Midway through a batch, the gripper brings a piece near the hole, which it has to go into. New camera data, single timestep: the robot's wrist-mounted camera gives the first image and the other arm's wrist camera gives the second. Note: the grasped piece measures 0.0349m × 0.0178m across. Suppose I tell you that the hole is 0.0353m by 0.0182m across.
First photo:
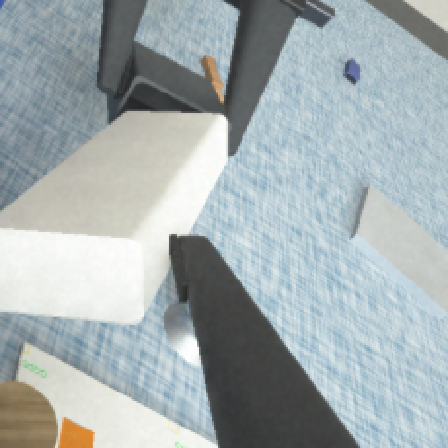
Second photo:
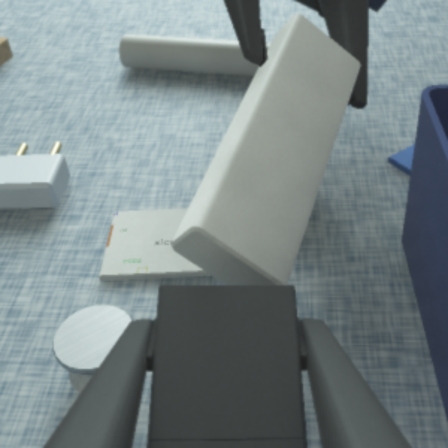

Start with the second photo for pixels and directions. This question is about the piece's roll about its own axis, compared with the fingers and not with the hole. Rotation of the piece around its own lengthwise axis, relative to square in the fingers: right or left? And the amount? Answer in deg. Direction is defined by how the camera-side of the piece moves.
2° right
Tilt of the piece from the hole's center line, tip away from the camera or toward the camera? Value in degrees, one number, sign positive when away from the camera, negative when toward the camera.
-2
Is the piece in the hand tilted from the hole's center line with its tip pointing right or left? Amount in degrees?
19° left
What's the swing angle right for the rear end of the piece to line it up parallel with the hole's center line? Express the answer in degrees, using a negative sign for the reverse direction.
-19
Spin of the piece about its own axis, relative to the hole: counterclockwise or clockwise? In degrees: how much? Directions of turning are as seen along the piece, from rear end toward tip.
32° counterclockwise
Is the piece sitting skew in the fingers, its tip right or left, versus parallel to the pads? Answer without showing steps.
left
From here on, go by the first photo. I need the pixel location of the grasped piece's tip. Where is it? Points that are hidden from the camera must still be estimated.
(173, 138)
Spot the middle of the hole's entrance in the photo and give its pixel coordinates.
(170, 125)
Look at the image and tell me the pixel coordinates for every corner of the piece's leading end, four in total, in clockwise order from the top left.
(124, 112), (224, 116), (224, 164), (125, 159)
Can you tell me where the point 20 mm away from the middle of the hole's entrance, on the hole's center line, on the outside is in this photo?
(176, 148)
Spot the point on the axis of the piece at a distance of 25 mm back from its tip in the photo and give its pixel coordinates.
(156, 158)
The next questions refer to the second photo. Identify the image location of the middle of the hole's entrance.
(226, 303)
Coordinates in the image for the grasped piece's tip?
(226, 268)
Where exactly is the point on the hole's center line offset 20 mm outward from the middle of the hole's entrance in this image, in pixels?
(226, 246)
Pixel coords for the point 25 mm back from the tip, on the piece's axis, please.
(252, 208)
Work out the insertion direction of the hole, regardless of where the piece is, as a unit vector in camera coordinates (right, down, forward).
[0.01, 0.79, -0.61]
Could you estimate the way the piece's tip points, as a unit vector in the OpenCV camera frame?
[-0.32, 0.73, -0.61]
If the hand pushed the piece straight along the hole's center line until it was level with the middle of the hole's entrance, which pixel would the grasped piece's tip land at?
(227, 303)
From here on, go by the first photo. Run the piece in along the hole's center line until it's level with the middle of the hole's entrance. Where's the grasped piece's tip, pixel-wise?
(170, 124)
